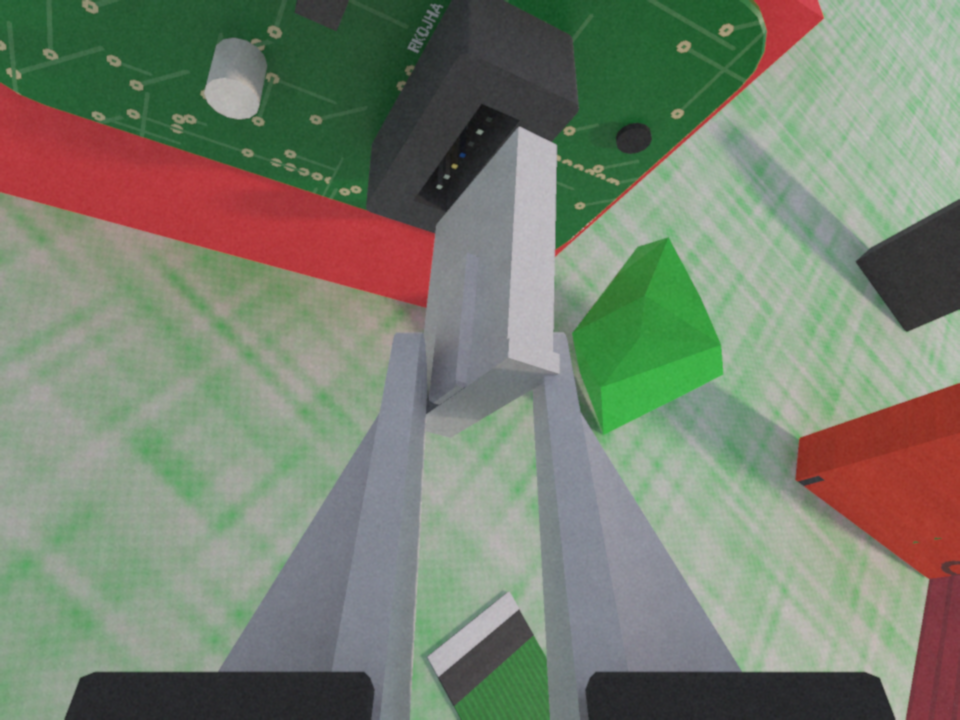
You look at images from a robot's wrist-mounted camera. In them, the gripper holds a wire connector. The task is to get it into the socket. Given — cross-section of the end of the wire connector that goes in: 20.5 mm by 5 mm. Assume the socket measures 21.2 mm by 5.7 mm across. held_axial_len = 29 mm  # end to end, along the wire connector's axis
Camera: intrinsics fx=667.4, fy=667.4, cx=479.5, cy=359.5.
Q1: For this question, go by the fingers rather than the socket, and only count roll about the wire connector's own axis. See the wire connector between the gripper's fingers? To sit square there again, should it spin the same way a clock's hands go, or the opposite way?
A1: It should spin the opposite way to a clock's hands, by 29°.

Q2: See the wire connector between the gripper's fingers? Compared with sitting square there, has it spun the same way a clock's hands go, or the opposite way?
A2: It has spun the same way as a clock's hands, by 29°.

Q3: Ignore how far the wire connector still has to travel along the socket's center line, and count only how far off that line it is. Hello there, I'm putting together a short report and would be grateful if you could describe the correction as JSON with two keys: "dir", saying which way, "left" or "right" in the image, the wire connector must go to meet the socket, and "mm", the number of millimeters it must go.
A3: {"dir": "left", "mm": 3.8}

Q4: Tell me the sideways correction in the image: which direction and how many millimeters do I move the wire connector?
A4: Left, 3.8 mm

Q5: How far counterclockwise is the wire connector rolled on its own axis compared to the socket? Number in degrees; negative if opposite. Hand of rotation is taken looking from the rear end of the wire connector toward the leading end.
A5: 0

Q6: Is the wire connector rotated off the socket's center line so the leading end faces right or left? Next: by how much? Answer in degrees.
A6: 4 deg right

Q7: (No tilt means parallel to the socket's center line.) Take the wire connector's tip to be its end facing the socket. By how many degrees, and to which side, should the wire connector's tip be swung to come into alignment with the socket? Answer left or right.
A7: 4 degrees, left

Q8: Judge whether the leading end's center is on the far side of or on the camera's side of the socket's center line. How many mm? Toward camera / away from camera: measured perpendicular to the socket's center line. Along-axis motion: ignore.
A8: 7.3 mm to the camera's side

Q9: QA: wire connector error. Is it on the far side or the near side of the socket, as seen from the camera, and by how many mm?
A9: Near side, 7.3 mm

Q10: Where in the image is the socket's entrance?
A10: (462, 163)

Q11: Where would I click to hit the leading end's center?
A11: (491, 186)

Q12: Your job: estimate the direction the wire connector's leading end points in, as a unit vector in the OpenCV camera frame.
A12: [0.06, -0.89, 0.45]

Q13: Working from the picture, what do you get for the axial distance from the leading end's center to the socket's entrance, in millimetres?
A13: 10.3

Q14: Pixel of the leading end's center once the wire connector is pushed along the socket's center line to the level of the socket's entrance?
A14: (490, 124)

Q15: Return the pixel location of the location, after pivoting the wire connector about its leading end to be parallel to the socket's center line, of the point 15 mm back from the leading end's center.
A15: (492, 290)

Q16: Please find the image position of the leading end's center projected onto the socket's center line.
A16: (461, 223)
